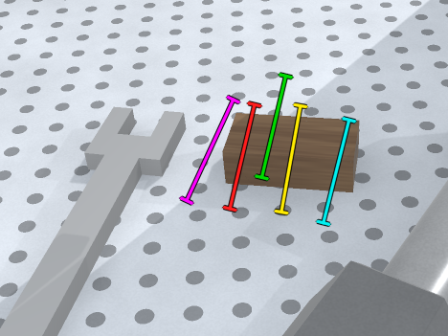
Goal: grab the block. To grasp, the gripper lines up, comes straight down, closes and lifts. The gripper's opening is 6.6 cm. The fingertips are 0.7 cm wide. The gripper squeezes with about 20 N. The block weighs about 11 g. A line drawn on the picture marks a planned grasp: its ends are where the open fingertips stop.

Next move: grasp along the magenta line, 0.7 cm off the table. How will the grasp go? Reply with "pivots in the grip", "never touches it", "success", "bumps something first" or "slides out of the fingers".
never touches it
